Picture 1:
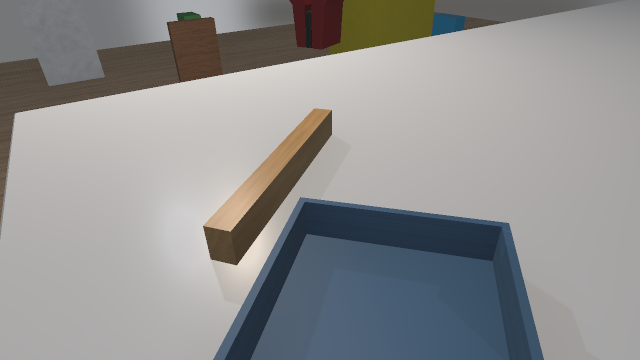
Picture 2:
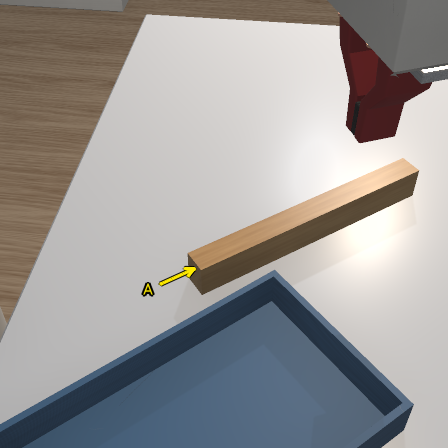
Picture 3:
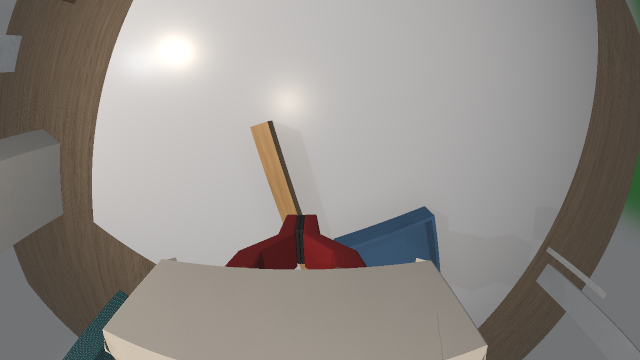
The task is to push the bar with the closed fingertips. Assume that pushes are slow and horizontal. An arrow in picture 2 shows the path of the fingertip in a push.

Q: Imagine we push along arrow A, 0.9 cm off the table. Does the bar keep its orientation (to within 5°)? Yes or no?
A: Yes

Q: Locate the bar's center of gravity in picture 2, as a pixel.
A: (309, 221)
